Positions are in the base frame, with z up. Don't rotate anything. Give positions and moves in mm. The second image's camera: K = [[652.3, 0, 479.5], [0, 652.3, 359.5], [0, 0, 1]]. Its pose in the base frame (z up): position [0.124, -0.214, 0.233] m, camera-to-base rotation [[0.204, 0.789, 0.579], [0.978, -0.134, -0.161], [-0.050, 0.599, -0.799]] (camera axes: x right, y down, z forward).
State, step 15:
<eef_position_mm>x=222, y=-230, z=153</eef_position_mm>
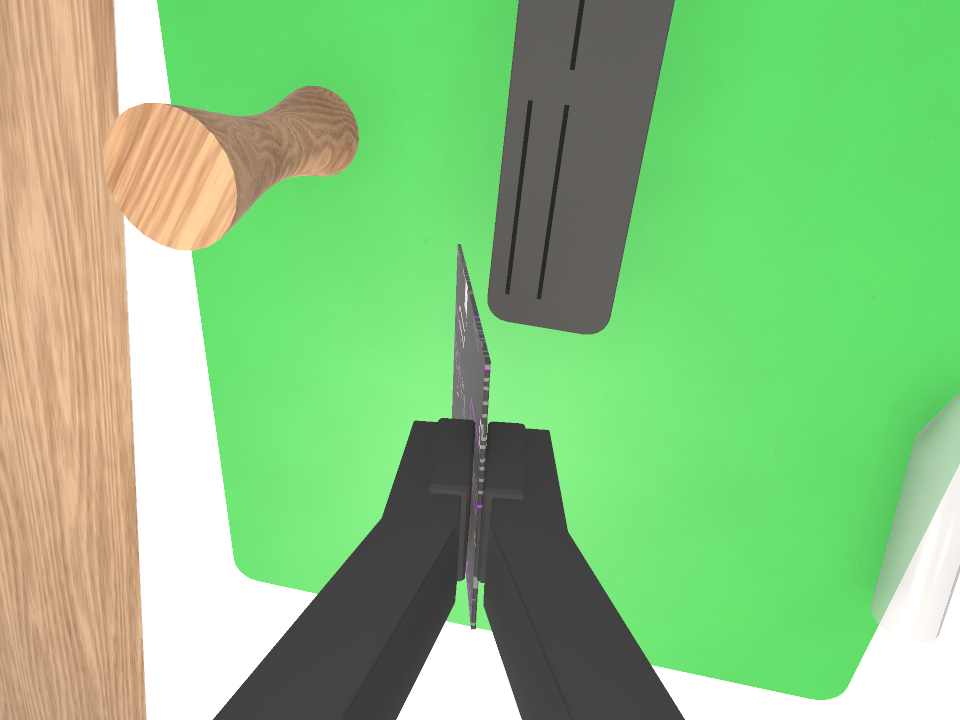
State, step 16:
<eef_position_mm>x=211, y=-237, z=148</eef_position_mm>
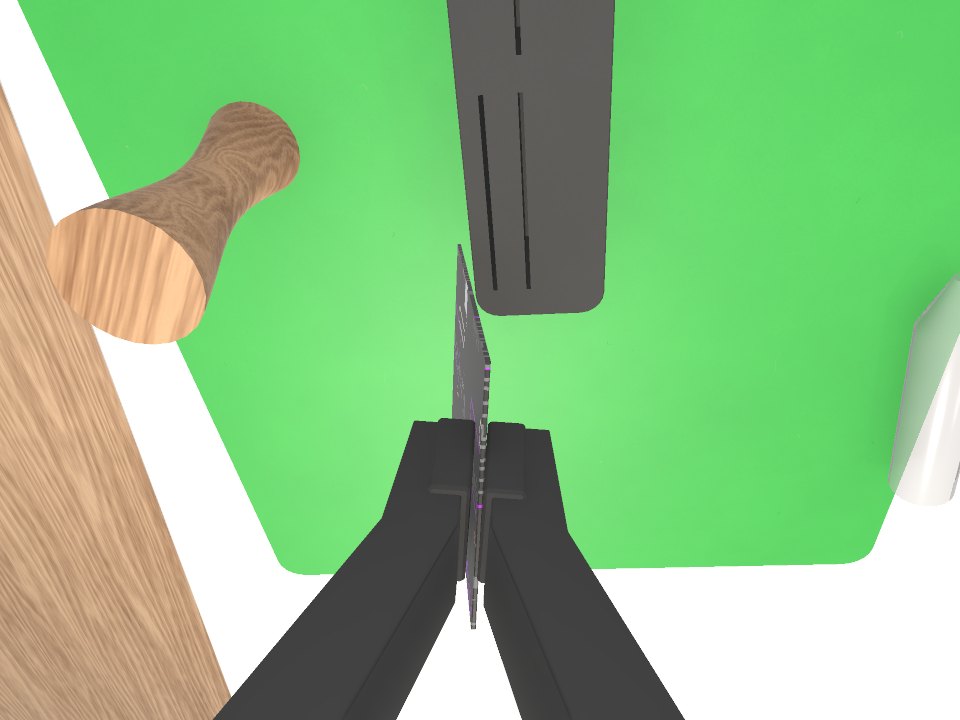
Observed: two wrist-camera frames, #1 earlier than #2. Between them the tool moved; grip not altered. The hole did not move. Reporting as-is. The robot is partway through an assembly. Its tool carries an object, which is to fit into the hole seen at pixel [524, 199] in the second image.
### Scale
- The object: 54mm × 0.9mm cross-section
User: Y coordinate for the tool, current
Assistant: -237 mm

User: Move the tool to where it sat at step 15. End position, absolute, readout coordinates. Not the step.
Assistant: x=222, y=-230, z=153
